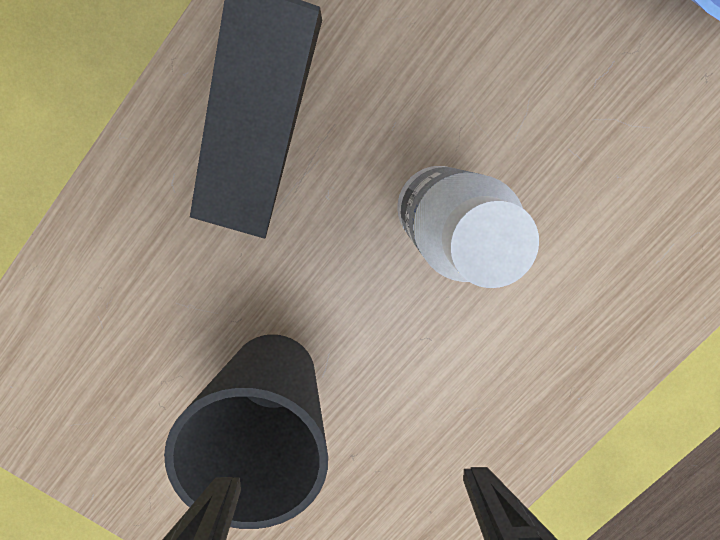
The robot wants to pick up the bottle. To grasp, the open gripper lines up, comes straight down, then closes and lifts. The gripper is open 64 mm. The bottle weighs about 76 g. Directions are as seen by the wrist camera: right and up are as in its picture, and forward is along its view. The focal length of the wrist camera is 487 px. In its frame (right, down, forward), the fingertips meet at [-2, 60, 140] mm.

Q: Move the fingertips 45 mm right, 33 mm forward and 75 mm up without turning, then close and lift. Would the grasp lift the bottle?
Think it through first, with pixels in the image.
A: Open fingertips: [389, 230] and [567, 225]
Their height above the table: 75 mm
Way in: clear.
The fingers overlap it by 22 mm from their tips.
Width at the pads: 32 mm
Once gripped, the pads press on it about 25° from head-on.
Weight: about 76 g
Center of mass: [456, 219], 2 mm horizontally from the middle of where it's gripped
The pads can hold that.
Answer: Yes
